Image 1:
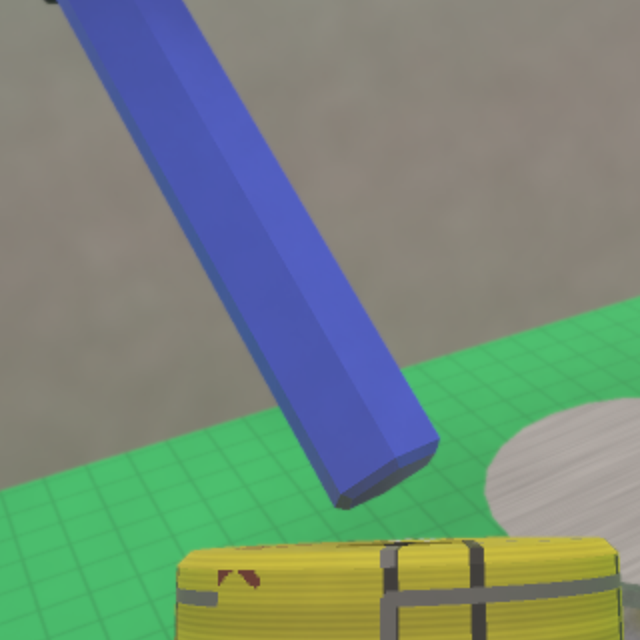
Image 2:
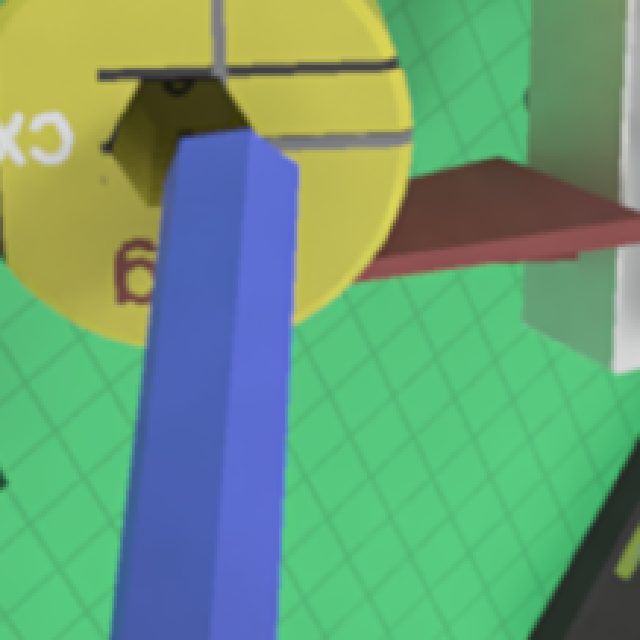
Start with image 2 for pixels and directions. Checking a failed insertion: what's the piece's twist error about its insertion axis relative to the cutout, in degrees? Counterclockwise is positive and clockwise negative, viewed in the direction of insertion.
12.5°
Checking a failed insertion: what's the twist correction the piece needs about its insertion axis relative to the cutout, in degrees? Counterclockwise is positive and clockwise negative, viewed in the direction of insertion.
-12.5°
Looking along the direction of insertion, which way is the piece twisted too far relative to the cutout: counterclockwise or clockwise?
counterclockwise
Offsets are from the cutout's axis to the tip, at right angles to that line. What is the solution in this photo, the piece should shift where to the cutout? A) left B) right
A
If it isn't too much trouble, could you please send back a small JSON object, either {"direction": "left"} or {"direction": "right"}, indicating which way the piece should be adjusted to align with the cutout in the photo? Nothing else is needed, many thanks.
{"direction": "left"}
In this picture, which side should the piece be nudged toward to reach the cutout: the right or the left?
It should be nudged toward the left.
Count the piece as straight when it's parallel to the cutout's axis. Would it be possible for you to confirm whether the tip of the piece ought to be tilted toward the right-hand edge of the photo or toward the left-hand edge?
It ought to be tilted toward the left-hand edge.
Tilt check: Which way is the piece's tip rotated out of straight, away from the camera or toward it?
The tip is rotated 29.5° toward the camera.
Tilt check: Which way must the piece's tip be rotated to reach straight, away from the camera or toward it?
The tip must be rotated 29.5° away from the camera.
